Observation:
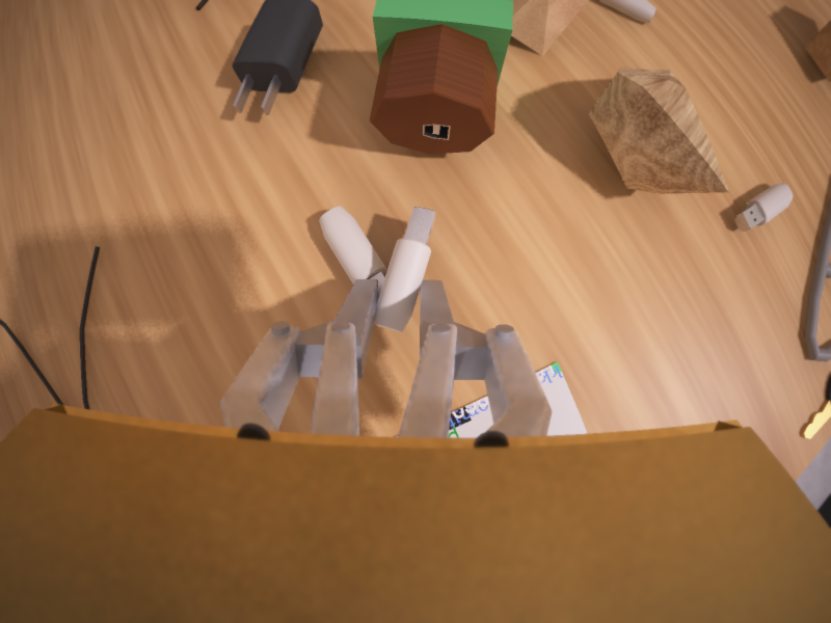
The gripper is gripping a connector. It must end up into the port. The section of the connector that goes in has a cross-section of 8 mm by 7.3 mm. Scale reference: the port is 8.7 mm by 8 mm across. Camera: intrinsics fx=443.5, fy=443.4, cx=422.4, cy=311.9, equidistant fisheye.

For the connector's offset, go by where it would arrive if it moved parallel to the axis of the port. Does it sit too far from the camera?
Yes.
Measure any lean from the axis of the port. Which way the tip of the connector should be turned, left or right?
It should be turned to the left.
